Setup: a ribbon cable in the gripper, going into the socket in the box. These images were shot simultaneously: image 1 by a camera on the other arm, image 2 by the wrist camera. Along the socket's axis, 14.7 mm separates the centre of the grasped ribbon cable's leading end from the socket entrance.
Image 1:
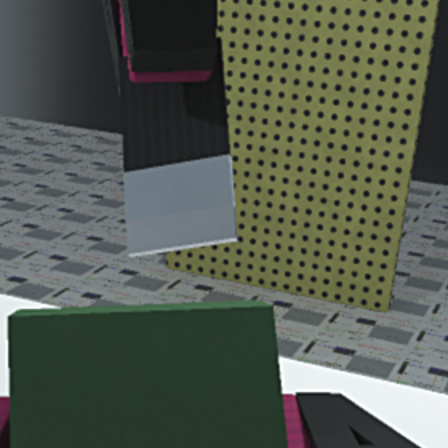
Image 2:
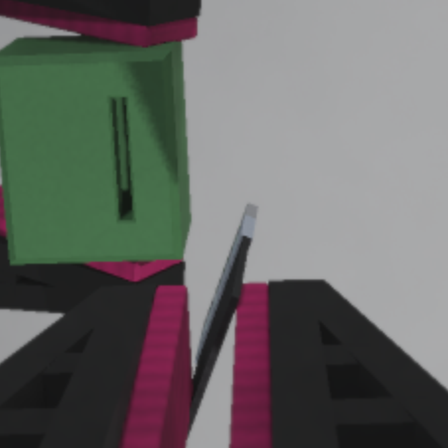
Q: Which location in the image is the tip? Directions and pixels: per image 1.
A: [182, 247]
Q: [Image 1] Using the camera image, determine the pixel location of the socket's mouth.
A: [132, 345]
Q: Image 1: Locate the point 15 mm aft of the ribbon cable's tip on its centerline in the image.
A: [174, 125]
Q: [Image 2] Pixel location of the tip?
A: [230, 265]
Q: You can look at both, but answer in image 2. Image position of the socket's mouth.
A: [121, 160]
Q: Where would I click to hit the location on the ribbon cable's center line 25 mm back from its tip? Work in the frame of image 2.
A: [208, 371]
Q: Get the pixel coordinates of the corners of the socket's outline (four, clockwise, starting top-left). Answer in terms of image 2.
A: [110, 98], [124, 97], [133, 220], [119, 220]
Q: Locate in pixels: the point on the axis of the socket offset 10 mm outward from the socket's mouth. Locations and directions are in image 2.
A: [110, 183]
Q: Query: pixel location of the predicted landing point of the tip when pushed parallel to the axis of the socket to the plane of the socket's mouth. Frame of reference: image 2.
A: [235, 222]
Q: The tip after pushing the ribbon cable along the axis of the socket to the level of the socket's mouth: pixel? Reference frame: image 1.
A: [192, 373]
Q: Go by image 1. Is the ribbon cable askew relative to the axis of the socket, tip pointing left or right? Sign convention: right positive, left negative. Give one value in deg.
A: -1
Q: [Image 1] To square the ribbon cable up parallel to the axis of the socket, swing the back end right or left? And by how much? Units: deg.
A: Left, 1°
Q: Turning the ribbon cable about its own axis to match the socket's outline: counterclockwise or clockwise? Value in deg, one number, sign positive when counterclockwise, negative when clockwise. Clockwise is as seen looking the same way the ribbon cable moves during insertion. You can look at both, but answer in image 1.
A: 22
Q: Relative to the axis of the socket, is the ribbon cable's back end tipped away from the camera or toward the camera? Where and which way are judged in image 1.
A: Toward
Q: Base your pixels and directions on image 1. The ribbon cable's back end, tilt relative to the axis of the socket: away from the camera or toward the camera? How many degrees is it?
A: Toward, 2°
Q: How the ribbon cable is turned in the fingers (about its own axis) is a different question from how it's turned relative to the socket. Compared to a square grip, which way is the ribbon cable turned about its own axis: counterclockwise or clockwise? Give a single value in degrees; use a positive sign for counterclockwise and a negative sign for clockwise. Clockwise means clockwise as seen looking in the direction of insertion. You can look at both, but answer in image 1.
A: -21
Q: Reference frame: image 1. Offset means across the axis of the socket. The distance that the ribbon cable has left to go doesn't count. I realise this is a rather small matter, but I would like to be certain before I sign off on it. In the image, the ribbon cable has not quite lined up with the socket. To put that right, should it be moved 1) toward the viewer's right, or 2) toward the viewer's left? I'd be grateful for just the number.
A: 2
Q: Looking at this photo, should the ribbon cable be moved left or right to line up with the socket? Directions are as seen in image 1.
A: It should be moved left.
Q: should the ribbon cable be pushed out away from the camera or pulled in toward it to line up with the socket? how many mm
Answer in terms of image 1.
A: pulled in toward the camera, 12.3 mm
